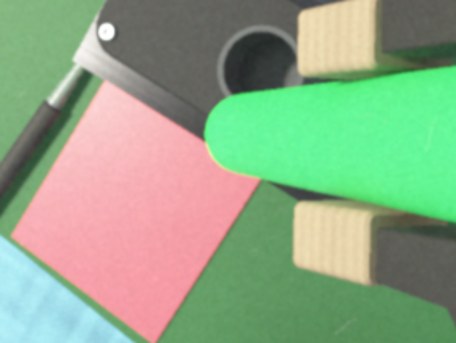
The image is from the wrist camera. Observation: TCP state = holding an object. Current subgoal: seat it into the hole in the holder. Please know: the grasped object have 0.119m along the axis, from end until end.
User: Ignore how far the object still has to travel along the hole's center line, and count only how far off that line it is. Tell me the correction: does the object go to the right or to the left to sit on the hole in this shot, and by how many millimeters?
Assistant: To the right, 1.6 millimeters
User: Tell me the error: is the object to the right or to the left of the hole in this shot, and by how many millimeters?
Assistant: To the left, 1.6 millimeters
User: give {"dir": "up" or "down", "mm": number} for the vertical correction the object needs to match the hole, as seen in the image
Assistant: {"dir": "up", "mm": 14.4}
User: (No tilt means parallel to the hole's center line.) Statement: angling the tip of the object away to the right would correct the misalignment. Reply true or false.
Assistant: true
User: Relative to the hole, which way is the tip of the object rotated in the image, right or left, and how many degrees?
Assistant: Left, 29 degrees
